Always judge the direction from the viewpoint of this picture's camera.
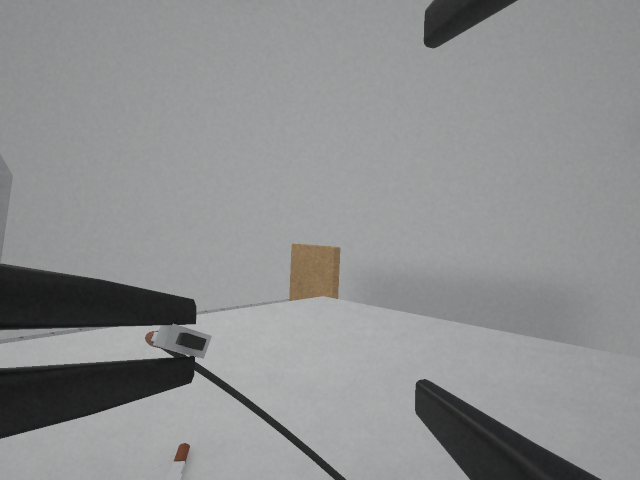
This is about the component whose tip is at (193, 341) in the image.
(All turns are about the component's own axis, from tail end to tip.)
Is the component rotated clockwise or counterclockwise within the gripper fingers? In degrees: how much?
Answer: 19° clockwise

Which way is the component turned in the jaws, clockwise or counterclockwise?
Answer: Clockwise
